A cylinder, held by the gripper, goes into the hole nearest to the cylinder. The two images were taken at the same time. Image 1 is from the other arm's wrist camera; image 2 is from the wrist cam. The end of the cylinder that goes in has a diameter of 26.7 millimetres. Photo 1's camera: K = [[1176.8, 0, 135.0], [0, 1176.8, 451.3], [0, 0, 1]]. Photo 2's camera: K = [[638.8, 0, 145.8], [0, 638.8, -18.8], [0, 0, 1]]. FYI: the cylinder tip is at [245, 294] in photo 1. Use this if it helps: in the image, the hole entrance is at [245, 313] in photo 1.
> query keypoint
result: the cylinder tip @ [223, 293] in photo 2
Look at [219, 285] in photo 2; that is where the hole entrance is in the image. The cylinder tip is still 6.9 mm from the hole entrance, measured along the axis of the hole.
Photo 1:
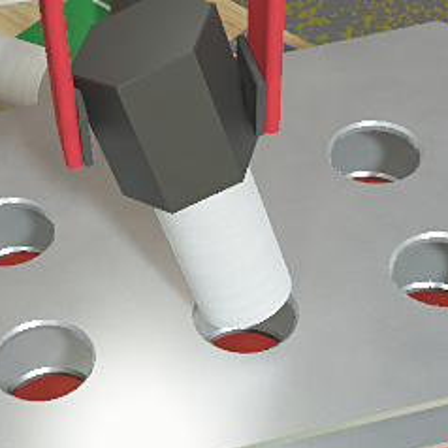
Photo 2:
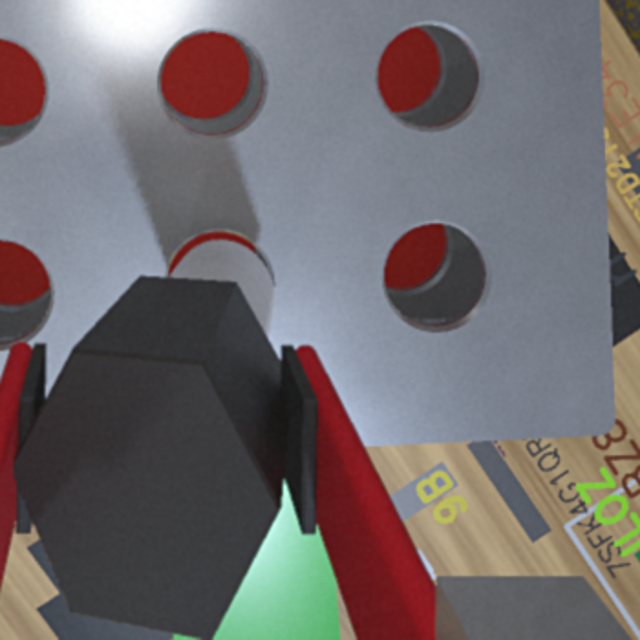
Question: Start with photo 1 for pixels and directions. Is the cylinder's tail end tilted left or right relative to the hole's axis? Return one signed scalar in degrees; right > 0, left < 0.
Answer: -18

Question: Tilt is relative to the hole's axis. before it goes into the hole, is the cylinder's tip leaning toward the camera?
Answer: yes

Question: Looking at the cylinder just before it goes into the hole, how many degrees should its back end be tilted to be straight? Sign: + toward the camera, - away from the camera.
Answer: +4°

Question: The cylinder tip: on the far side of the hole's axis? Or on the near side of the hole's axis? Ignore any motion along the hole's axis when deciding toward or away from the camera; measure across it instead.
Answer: far side

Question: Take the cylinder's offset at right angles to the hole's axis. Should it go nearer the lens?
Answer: Yes
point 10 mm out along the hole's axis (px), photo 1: [245, 289]
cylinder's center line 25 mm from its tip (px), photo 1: [218, 228]
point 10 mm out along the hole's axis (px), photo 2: [224, 303]
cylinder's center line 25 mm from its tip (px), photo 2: [208, 328]
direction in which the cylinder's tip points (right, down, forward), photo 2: [0.25, 0.15, 0.95]
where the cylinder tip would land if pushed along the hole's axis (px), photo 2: [219, 281]
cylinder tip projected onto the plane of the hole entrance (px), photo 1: [245, 310]
